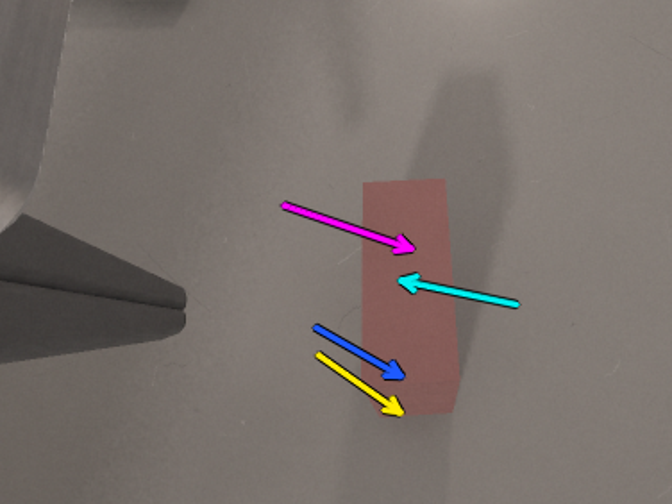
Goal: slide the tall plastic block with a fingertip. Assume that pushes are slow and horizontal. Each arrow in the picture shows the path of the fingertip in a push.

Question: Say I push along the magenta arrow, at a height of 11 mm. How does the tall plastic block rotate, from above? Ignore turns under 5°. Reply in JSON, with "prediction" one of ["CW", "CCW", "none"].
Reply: {"prediction": "CW"}
